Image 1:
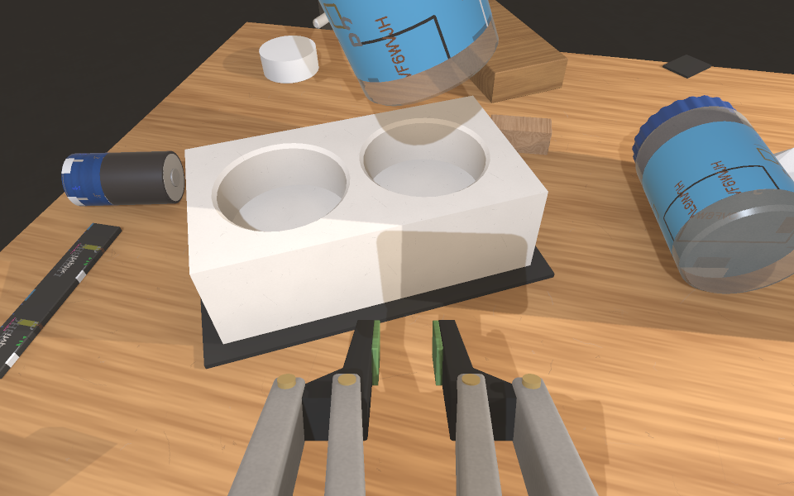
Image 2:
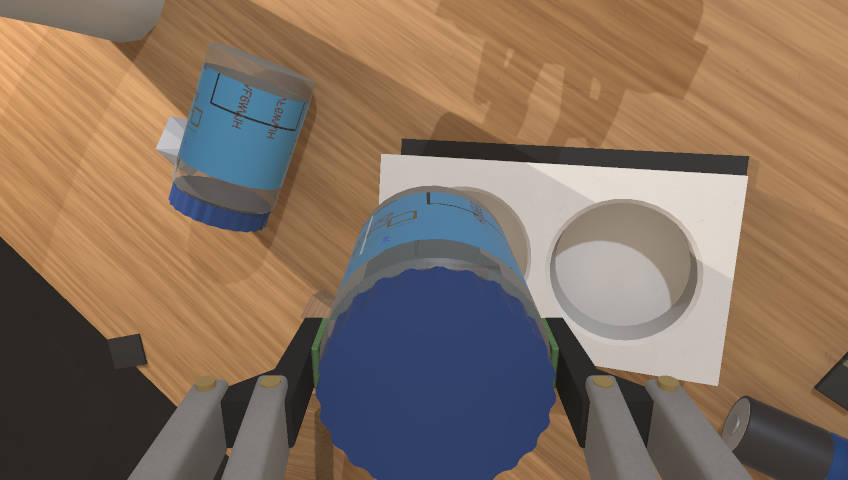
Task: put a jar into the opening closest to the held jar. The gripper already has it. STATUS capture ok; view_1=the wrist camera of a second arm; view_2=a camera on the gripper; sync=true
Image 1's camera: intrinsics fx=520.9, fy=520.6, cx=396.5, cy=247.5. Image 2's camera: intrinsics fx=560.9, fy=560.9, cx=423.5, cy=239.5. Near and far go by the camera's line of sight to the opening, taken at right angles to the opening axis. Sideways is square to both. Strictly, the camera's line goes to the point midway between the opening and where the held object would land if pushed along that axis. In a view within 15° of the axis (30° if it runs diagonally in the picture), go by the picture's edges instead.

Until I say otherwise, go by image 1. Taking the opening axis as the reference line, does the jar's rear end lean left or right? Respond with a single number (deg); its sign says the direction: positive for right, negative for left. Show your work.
Leading end at (430, 67)
20 mm back along its center line: (413, 24)
If it were straight, that would be at (431, 22)
The difference has a component of 17.5 px left
At about 2.39 px/mm, that's 17.5 / 2.39 = 7.3 mm
Its rear end leans asin(7.3 / 20) = 21° that way, so its leading end points right
=> -21
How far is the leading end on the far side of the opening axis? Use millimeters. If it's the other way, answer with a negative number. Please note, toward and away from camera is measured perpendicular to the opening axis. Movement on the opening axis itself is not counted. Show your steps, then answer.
Image 1: leading end at (430, 67), opening at (424, 154)
Image 2: leading end at (431, 259), opening at (462, 255)
Let g be the gap along the axis, d the offset away from image 1's camera, and s the offset to the right in image 1
s ≈ 2.1 mm
In image 1 it looks 38.0 mm out along the axis: 0.81 g + 0.59 d = 38.0
In image 2 it looks -5.0 mm across the axis (down is positive): 0.57 d - 0.82 s = -5.0
Solving: g = 51.1 mm, d = -5.8 mm
=> -5.8
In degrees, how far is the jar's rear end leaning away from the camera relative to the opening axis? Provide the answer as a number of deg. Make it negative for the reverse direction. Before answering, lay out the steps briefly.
If it were straight, the jar would be seen about 63° from end-on
It's seen about 67° from end-on
Its rear end leans 67 - 63 = 4° away from the camera, so its leading end points towards the camera
=> +4
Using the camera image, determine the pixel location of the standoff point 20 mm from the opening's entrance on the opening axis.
(424, 121)
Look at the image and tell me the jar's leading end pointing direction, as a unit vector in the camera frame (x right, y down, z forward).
[0.39, 0.68, 0.62]
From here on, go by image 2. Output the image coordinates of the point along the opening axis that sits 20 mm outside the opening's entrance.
(451, 261)
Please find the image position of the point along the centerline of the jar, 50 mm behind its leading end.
(433, 312)
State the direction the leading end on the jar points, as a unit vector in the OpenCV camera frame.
[0.00, -0.32, 0.95]
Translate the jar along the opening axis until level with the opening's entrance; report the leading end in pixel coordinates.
(463, 243)
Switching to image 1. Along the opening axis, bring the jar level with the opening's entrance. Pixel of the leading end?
(428, 160)
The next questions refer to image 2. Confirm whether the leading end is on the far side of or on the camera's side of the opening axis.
Camera's side
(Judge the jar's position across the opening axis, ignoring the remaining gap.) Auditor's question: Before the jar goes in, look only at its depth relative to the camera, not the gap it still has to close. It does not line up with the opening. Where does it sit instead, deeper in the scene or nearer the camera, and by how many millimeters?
Nearer the camera, 3.4 mm
